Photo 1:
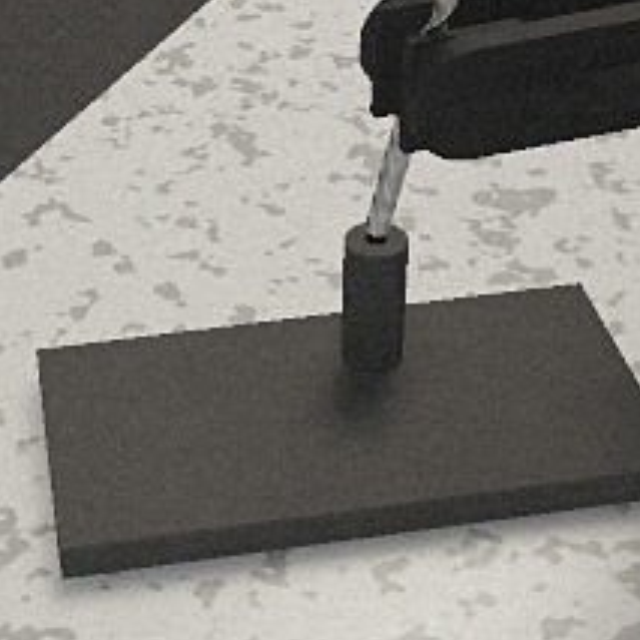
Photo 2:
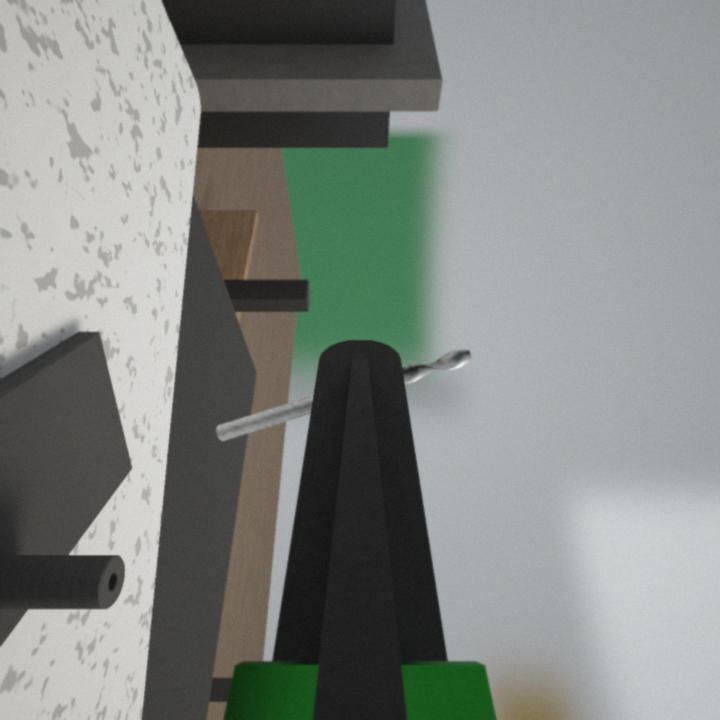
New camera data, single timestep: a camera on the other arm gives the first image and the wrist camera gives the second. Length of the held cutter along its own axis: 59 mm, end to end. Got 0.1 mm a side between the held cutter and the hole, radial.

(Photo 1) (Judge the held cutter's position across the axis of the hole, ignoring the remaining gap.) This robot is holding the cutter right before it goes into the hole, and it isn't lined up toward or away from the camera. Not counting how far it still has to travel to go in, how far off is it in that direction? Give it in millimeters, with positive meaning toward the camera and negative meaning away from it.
+37 mm
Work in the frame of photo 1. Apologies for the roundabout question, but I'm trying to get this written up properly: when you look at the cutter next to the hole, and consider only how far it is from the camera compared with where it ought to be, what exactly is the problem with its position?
It's too close to the camera
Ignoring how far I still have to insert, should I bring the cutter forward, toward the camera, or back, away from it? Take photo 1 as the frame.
I should bring it back.
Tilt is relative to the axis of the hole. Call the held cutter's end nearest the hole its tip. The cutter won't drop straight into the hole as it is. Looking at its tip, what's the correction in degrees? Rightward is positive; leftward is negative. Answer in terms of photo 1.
+8°
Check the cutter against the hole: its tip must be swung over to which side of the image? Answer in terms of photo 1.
Right
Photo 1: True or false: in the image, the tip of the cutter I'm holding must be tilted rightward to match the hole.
True
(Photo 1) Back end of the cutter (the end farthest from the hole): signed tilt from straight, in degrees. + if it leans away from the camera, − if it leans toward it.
-19°
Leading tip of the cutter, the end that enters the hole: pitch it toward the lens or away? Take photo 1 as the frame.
Toward the lens
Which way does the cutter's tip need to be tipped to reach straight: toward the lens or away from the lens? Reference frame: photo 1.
Toward the lens, by 19°.
